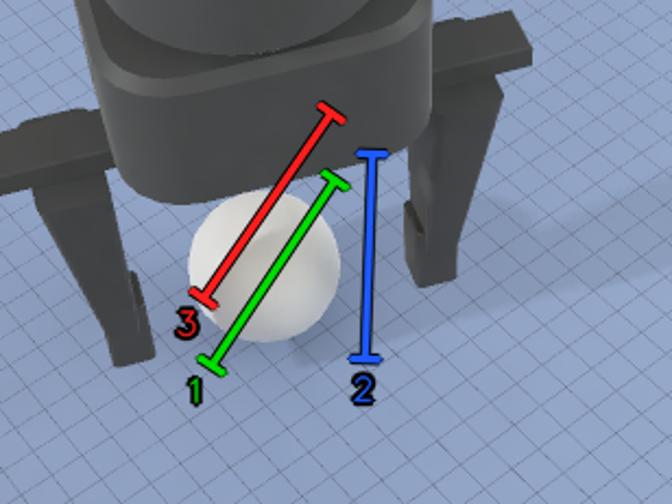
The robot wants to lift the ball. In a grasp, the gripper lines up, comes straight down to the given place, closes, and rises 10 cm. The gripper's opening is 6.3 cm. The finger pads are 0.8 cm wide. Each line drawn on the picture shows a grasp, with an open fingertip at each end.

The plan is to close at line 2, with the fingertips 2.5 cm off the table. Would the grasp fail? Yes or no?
Yes
